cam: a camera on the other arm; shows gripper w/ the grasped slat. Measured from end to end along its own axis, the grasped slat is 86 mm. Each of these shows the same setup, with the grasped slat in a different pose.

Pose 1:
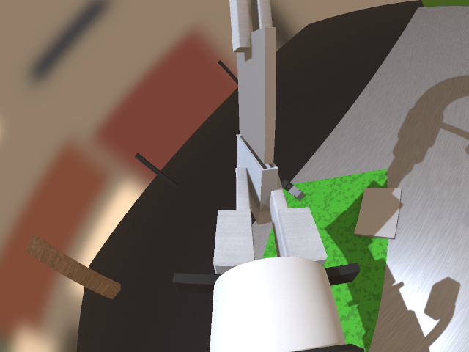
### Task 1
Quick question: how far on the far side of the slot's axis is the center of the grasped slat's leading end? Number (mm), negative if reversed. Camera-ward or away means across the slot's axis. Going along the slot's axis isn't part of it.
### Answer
0.0
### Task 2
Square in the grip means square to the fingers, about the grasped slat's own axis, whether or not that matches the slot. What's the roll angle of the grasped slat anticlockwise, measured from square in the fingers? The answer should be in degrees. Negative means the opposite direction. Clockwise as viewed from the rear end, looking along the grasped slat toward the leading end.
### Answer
0
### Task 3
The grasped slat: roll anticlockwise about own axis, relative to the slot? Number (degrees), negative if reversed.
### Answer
0
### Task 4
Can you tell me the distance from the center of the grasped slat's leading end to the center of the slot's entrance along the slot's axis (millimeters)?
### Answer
2.8

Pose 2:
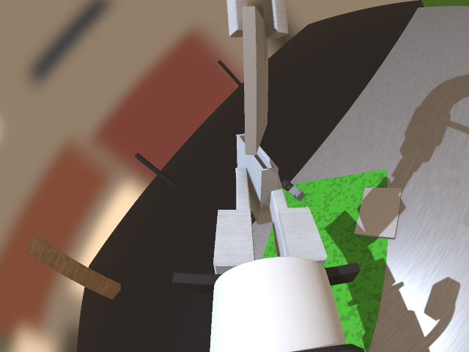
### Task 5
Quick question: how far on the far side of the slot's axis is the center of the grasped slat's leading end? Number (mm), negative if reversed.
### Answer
-7.8
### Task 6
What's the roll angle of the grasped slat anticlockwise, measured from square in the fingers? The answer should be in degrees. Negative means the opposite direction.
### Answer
-30
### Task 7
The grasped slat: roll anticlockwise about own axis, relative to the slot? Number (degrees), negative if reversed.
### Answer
-27
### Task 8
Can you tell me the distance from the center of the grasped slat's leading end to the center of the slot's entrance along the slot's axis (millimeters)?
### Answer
13.4

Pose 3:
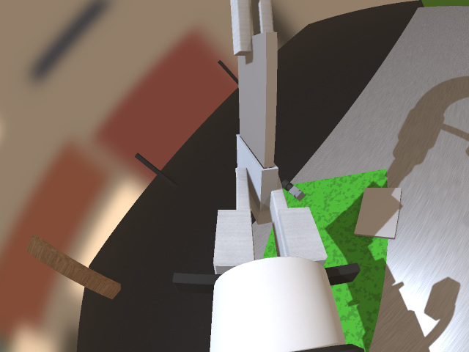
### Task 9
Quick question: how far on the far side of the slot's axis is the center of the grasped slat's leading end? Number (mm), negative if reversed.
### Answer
0.0
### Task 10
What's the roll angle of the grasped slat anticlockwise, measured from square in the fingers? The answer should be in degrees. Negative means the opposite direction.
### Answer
0
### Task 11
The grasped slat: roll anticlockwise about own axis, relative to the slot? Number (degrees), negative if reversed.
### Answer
0
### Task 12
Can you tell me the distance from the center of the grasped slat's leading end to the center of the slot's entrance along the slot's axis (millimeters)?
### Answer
0.2

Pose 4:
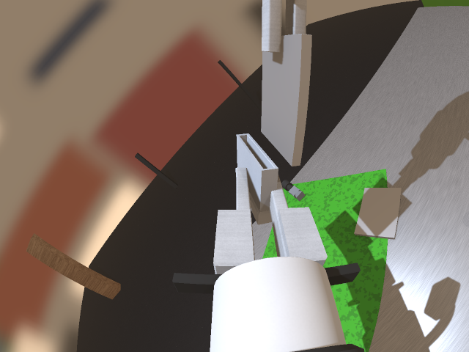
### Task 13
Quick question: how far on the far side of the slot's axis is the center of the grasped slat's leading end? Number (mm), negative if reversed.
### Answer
4.0
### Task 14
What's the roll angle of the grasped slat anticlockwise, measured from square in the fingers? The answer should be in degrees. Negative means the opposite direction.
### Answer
5
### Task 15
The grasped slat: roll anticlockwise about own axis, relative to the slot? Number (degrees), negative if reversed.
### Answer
-1
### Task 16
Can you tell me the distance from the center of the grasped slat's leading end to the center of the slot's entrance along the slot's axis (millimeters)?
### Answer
1.4

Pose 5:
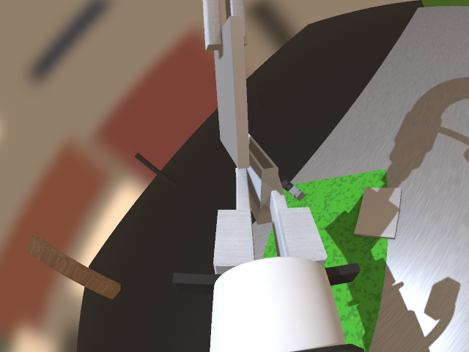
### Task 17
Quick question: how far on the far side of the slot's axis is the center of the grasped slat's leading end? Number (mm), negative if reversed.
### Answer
-16.5
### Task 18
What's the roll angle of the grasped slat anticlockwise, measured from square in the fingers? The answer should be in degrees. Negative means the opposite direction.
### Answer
0
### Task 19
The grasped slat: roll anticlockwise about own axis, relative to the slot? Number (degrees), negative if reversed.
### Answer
0
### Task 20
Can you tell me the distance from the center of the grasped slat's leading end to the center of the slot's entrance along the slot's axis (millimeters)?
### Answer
5.0
